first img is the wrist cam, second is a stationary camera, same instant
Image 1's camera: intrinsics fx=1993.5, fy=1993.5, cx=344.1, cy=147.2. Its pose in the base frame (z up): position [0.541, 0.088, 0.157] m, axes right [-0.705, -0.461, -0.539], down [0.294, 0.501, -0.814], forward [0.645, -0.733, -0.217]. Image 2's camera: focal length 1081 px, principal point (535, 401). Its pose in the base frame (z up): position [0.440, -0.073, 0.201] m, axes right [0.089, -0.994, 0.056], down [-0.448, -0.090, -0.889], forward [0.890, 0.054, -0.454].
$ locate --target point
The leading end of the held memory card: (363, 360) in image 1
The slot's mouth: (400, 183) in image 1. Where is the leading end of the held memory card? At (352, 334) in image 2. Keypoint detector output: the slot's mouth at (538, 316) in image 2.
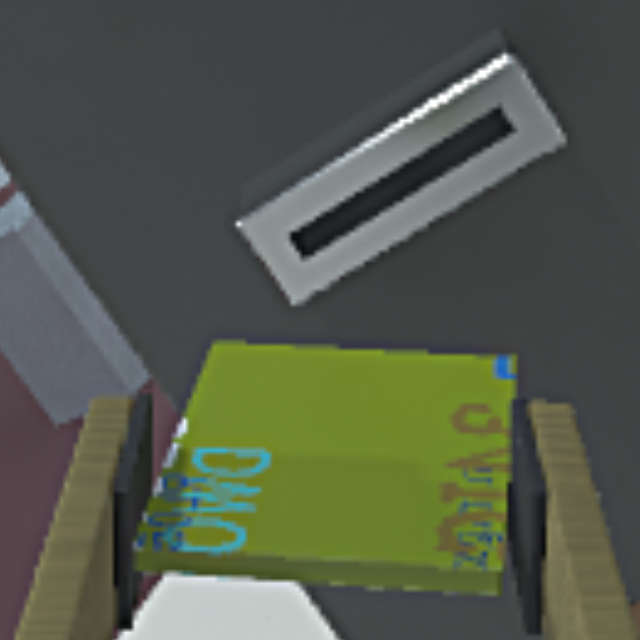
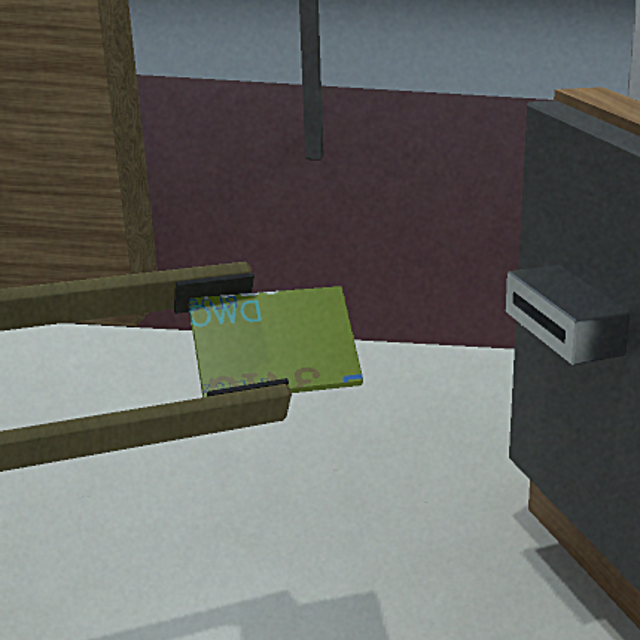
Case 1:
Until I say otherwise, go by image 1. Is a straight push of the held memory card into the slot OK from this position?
No. Swing the held memory card's rear end 6° to the right and 4° toward the viewer, pivoting on its leading end. Turn it 33° anticlockwise, as seen from its rear end. Move the held memory card 4.3 mm to the right and 2.2 mm toward the viewer. Then push it straight in.
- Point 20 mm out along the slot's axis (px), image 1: (406, 244)
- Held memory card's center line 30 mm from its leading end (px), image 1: (319, 555)
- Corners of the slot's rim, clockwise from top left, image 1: (286, 235), (499, 104), (516, 131), (303, 261)
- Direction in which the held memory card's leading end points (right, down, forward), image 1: [0.11, -0.32, 0.94]
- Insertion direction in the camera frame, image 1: [0.00, -0.26, 0.97]
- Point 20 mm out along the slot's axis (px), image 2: (457, 328)
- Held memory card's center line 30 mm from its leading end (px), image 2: (205, 348)
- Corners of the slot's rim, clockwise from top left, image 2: (513, 290), (565, 330), (564, 344), (512, 303)
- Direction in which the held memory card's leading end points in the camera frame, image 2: [0.93, -0.12, 0.34]
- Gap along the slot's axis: 42.4 mm
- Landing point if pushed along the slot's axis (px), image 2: (528, 308)
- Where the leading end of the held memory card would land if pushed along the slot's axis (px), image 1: (359, 208)
